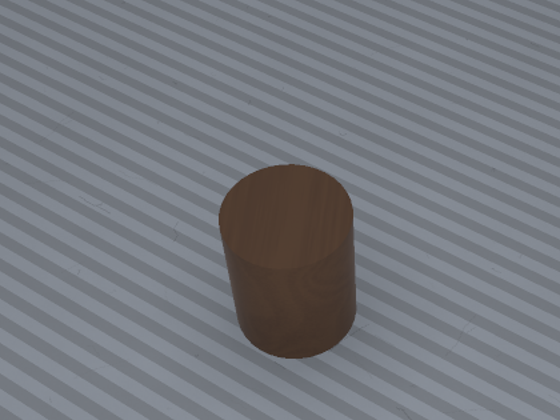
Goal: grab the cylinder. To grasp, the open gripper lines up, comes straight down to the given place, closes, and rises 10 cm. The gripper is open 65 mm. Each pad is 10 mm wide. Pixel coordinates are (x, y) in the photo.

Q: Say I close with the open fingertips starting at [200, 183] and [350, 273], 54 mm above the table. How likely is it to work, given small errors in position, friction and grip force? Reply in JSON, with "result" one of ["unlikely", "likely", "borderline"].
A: {"result": "borderline"}
